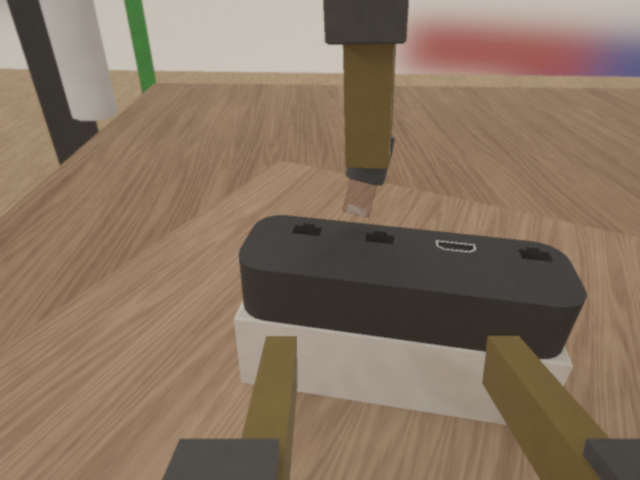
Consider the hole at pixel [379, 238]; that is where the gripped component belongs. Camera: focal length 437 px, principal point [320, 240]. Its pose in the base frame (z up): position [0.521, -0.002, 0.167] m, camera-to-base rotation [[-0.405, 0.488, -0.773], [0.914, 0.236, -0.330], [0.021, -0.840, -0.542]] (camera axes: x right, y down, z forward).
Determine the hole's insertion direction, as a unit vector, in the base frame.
[0.00, 0.00, -1.00]

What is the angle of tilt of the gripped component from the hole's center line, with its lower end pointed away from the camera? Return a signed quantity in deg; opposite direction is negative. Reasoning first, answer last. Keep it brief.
Lower end at [355, 213]
10 mm back along its center line: [361, 191]
If it were straight, that would be at [357, 192]
The difference has a component of 2.5 px farther from the camera
At about 1.05 px/mm, that's 2.5 / 1.05 = 2.4 mm
Its upper end leans asin(2.4 / 10) = 14° that way, so its lower end points closer to the camera
=> -14

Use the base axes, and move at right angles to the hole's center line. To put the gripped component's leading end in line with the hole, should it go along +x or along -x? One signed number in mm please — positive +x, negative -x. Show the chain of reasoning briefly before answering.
Move right ≈ 11.3 mm, along [-0.28, 0.96, 0.00]
Move farther from the camera ≈ -8.1 mm, along [-0.96, -0.28, 0.00]
x: 11.3 × -0.28 + -8.1 × -0.96 = 4.6 mm
=> 4.6

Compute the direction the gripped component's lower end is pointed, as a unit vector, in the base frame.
[0.27, -0.09, -0.96]

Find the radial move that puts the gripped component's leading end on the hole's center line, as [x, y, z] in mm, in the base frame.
[4.7, 13.1, 0.0]

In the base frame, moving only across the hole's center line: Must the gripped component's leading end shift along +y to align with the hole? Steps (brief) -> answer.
Move right ≈ 11.3 mm, along [-0.28, 0.96, 0.00]
Move farther from the camera ≈ -8.1 mm, along [-0.96, -0.28, 0.00]
y: 11.3 × 0.96 + -8.1 × -0.28 = 13.1 mm
=> Yes

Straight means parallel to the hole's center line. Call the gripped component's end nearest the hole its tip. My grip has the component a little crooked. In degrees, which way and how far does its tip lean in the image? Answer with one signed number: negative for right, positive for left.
10°

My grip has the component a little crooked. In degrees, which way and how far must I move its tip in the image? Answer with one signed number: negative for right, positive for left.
-10°

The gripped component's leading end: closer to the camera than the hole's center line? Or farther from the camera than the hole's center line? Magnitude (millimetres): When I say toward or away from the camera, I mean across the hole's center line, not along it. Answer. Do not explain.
Farther, 8.1 mm

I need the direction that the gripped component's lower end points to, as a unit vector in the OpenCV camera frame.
[-0.22, 0.92, 0.34]

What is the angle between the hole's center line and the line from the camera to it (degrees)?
58 deg

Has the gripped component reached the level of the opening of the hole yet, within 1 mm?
No

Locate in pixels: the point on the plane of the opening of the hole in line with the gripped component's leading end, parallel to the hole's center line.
[354, 226]
